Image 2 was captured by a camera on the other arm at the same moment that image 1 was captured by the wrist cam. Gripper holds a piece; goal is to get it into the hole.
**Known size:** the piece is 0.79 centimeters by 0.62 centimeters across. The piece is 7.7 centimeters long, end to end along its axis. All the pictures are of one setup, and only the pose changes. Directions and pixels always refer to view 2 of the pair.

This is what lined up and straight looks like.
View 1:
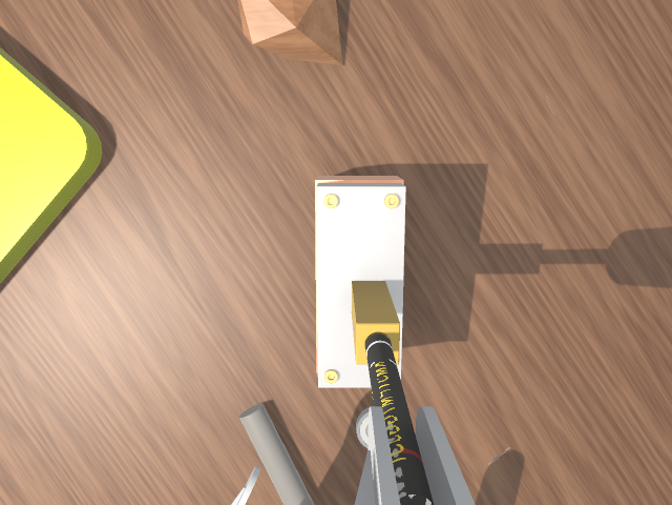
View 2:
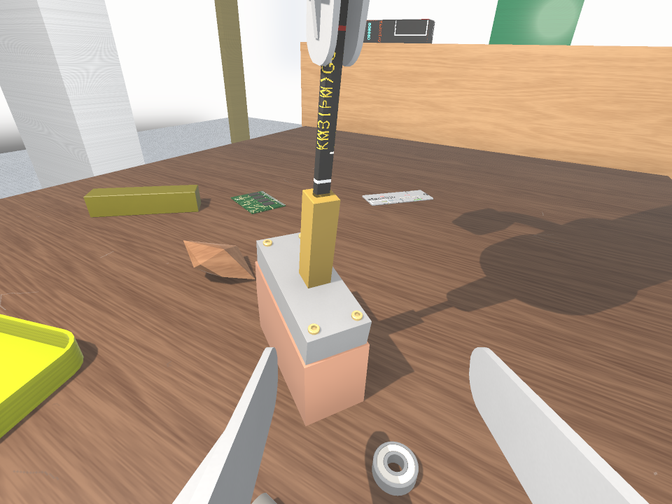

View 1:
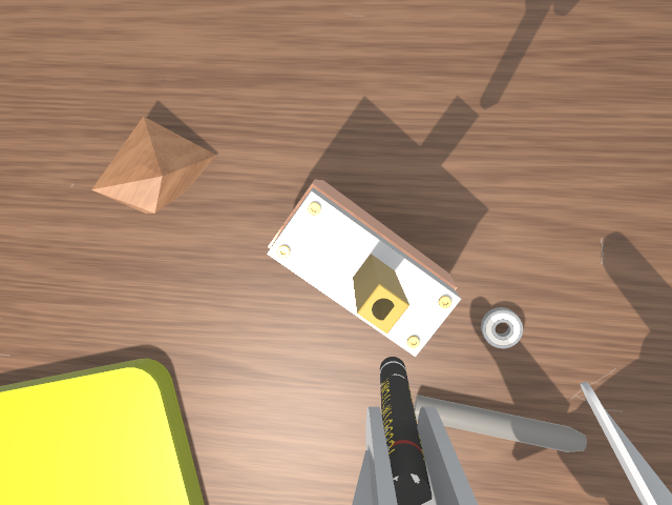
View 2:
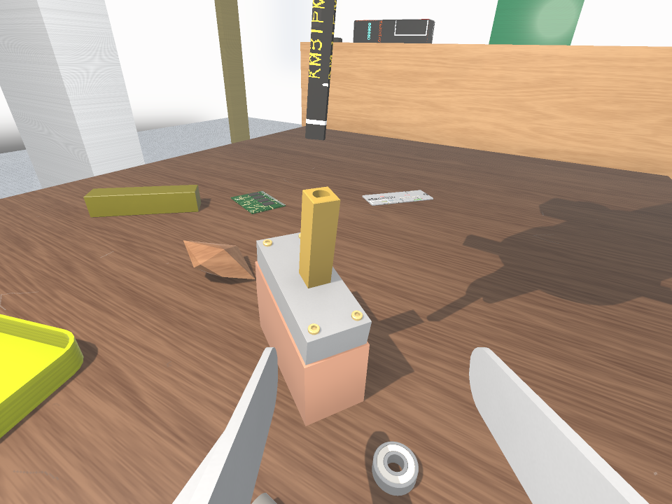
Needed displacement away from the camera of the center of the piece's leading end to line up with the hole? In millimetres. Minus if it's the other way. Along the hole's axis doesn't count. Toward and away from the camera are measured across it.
+9
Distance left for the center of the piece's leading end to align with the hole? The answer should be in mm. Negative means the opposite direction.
-4
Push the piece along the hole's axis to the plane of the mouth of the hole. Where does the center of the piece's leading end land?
[311, 203]
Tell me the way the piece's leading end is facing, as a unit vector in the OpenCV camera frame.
[-0.10, 0.87, 0.48]

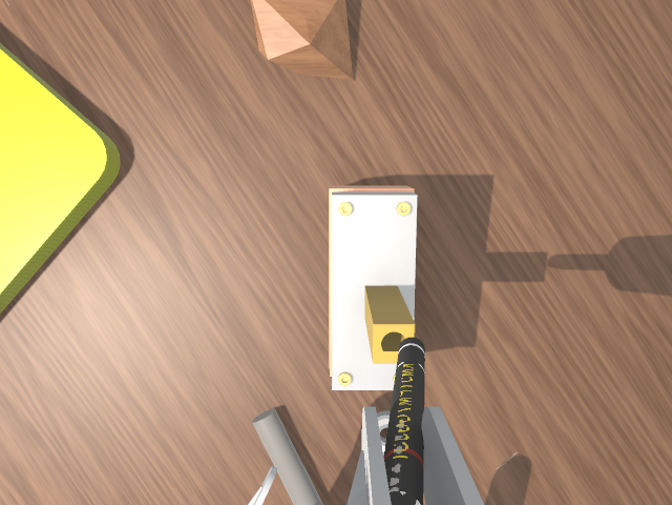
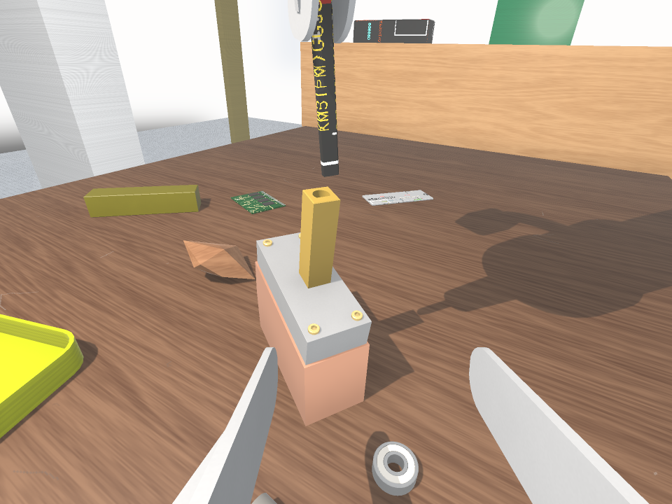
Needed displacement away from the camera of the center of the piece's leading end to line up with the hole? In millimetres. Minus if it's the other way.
-3
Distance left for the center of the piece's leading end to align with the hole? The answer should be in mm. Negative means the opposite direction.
+3
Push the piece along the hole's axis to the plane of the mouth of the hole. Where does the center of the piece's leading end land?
[328, 191]
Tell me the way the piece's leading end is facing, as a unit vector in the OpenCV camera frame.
[0.04, 0.74, 0.67]

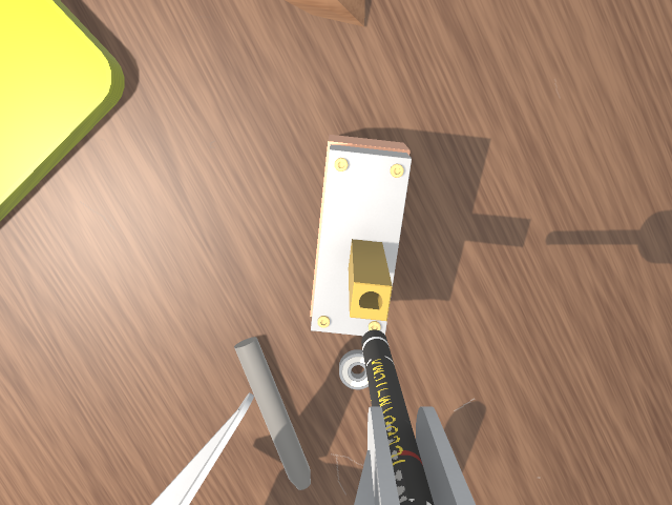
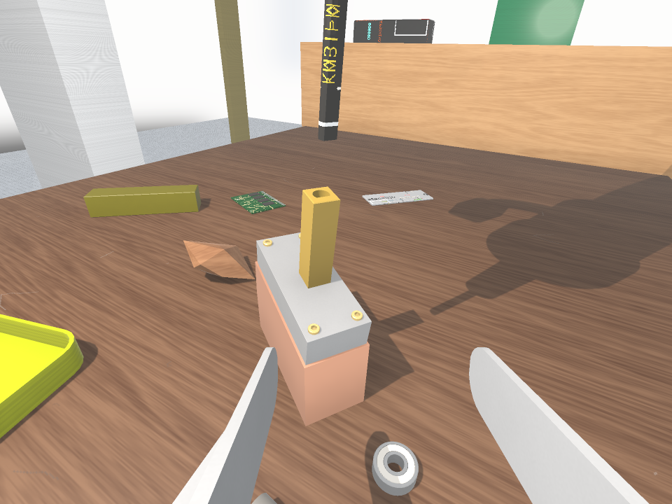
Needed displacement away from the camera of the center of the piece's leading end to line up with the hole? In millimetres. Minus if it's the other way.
+1
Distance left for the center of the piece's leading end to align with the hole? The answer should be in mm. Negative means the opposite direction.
+1
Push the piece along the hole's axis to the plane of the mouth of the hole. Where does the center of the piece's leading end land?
[322, 195]
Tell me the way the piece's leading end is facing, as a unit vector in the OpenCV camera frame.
[-0.08, 0.84, 0.53]
